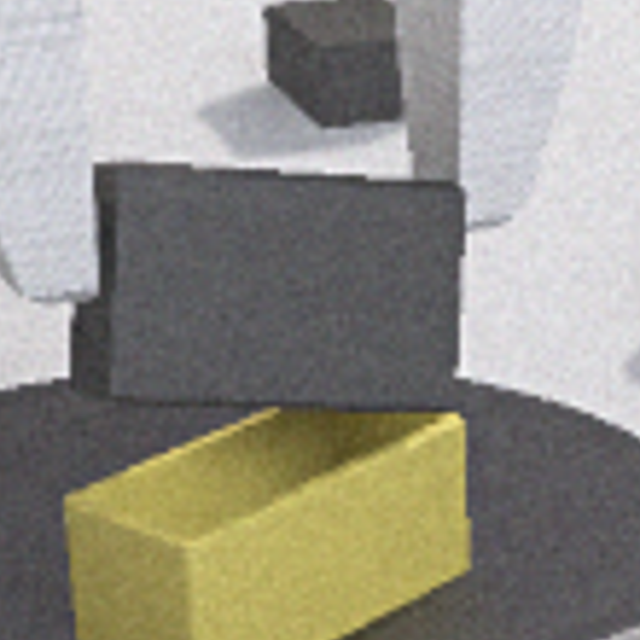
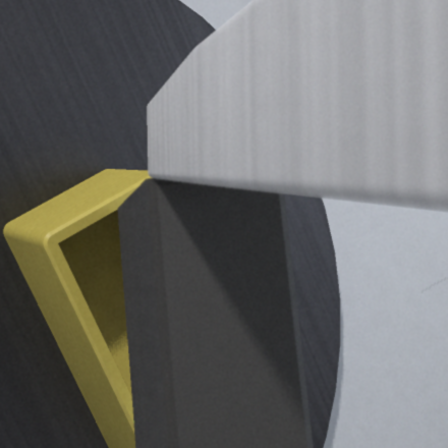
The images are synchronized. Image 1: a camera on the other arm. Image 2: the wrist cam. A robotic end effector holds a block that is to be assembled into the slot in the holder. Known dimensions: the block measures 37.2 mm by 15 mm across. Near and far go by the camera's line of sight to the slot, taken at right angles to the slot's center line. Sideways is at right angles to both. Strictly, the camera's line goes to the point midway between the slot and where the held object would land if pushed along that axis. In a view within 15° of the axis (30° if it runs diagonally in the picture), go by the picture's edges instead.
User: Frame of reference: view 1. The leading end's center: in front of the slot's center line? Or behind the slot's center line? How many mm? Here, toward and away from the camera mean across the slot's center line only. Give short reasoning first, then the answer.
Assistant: View 1: leading end at (262, 406), slot at (269, 456)
View 2: leading end at (185, 349), slot at (169, 339)
Let g be the gap along the axis, d the offset away from view 1's camera, and s the offset to the right in view 1
s ≈ -0.4 mm
In view 1 it looks 5.2 mm out along the axis: 0.92 g + 0.38 d = 5.2
In view 2 it looks 2.4 mm out along the axis: 0.49 g - 0.87 d - 0.11 s = 2.4
Solving: g = 5.5 mm, d = 0.4 mm
=> behind, 0.4 mm
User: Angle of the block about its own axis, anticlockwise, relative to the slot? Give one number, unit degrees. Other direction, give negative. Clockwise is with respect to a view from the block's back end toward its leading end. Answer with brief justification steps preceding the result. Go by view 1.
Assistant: Across its leading end, its midline runs from (97, 401) to (418, 410)
Matched to the slot, that would run from (136, 406) to (377, 405)
So it's rolled about 25° clockwise
=> -25
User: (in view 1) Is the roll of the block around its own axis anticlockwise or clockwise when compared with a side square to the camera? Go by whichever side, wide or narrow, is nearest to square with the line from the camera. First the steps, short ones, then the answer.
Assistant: Across its leading end, its midline runs from (97, 401) to (418, 410)
Square to the camera, that would run from (90, 397) to (432, 414)
So it's rolled about 20° anticlockwise
=> anticlockwise
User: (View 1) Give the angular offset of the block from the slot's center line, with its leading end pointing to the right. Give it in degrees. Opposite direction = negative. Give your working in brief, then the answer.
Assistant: Leading end at (262, 406)
20 mm back along its center line: (271, 211)
If it were straight, that would be at (250, 220)
The difference has a component of 21.7 px to the right
At about 9.86 px/mm, that's 21.7 / 9.86 = 2.2 mm
Its back end leans asin(2.2 / 20) = 6° that way, so its leading end points to the left
=> -6
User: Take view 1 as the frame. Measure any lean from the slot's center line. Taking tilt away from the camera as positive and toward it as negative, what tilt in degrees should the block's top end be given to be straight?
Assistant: -18°
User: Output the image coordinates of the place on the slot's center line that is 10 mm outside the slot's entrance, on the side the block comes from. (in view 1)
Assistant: (263, 366)
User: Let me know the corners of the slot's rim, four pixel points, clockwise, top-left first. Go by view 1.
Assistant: (80, 496), (338, 386), (446, 417), (190, 535)
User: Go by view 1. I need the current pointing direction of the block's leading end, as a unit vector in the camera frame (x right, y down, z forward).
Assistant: [-0.05, 0.99, 0.09]
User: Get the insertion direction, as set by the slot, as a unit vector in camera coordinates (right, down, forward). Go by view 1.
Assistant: [0.04, 0.91, 0.41]
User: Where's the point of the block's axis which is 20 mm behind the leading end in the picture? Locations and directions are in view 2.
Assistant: (225, 352)
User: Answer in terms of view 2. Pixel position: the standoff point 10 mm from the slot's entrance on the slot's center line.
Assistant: (205, 354)
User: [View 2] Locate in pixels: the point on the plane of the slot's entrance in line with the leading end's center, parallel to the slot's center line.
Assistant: (166, 341)
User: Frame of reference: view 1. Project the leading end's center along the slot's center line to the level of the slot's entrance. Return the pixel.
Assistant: (265, 455)
